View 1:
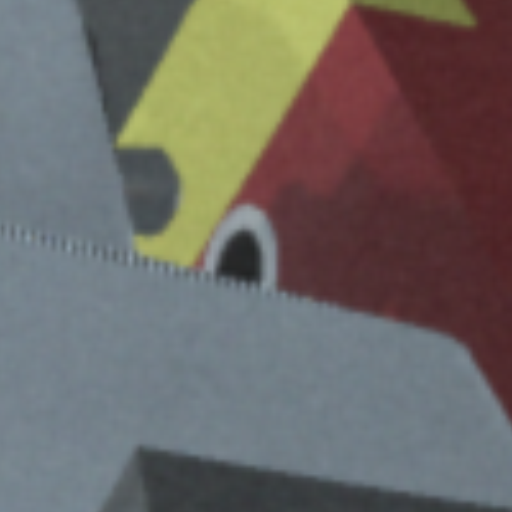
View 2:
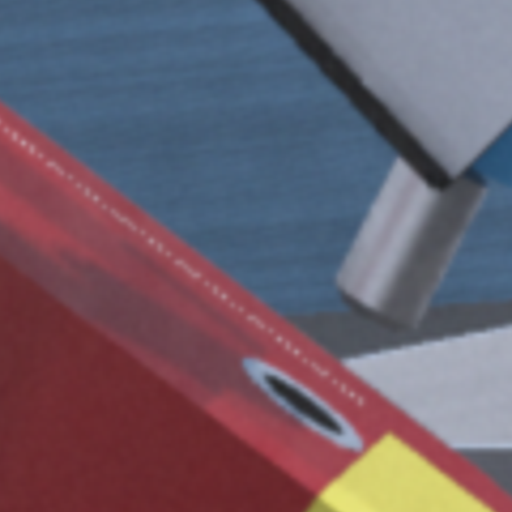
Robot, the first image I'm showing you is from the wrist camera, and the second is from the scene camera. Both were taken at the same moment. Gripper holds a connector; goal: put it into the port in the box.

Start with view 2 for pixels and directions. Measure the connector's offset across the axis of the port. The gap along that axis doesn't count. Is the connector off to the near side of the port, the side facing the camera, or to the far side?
near

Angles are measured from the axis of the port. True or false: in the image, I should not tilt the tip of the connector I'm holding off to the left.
False

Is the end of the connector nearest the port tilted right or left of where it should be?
right

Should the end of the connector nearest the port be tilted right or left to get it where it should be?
left
